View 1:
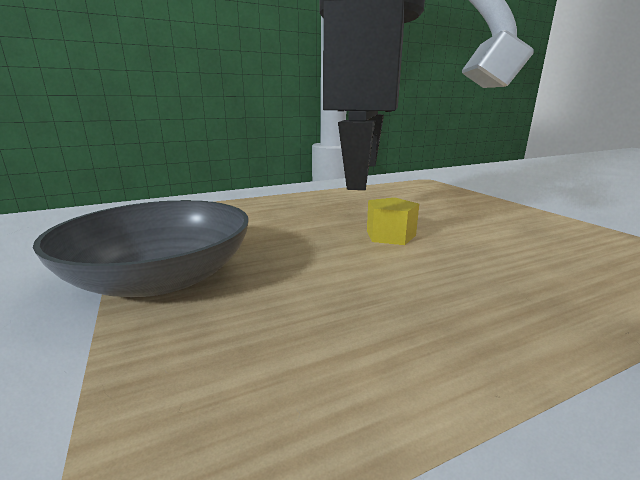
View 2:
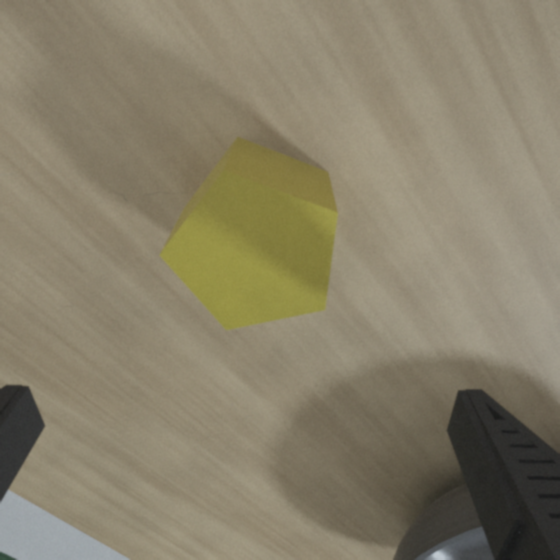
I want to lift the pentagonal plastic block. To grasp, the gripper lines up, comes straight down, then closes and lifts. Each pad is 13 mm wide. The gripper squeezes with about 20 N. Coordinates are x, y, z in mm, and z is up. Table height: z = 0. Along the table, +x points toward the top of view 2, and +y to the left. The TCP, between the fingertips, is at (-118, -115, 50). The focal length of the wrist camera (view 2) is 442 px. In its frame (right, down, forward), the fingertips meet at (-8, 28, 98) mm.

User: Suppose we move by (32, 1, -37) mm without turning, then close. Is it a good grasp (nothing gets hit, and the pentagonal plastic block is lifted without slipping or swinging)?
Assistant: Yes

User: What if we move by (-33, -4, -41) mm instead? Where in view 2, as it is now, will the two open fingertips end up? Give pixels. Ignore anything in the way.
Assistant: (137, 381) and (406, 384)

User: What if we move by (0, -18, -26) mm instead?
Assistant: (148, 332) and (486, 335)

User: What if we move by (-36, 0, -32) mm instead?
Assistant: (117, 409) and (398, 412)
